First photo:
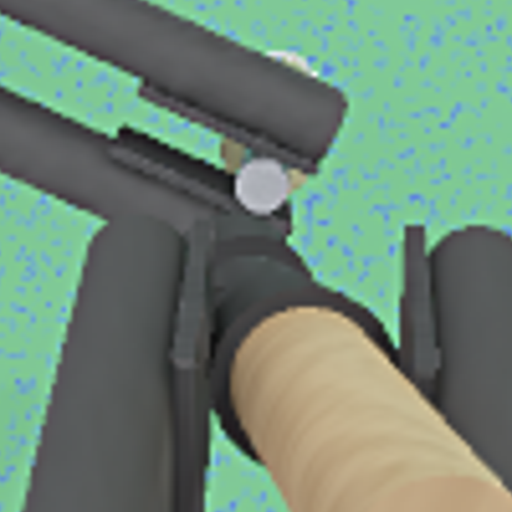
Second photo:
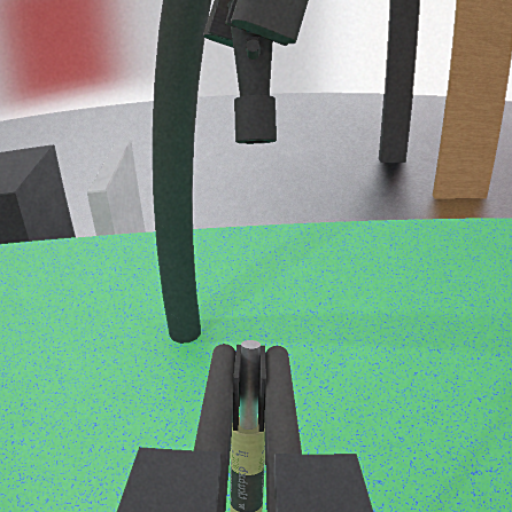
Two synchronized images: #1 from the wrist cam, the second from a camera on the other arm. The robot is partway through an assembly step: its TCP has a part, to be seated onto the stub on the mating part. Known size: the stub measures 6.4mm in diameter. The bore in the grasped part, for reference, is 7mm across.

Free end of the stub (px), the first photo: x=262, y=186
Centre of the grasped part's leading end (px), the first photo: x=231, y=275
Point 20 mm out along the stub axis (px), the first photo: x=257, y=212
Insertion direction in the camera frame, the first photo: [-0.04, -0.04, 1.00]
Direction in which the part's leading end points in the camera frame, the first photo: [-0.20, -0.04, 0.98]
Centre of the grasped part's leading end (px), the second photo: x=256, y=141
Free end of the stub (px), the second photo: x=250, y=344
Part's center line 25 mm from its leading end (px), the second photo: x=253, y=60
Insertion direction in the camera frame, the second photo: [-0.04, 0.94, 0.33]
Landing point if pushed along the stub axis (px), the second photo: x=248, y=346
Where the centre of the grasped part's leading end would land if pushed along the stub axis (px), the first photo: x=252, y=176
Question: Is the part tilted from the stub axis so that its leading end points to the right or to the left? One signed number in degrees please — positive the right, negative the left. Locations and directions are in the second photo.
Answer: 4
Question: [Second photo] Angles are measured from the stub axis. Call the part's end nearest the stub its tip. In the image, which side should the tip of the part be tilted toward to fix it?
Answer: Left
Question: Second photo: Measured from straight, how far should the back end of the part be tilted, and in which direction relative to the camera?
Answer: 9°, toward the camera
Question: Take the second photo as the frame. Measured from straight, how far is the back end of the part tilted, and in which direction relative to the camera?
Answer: 9°, away from the camera
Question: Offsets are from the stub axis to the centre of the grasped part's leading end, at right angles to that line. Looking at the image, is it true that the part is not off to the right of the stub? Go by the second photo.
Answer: Yes
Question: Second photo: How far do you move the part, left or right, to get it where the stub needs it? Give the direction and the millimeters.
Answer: 0.6 mm right
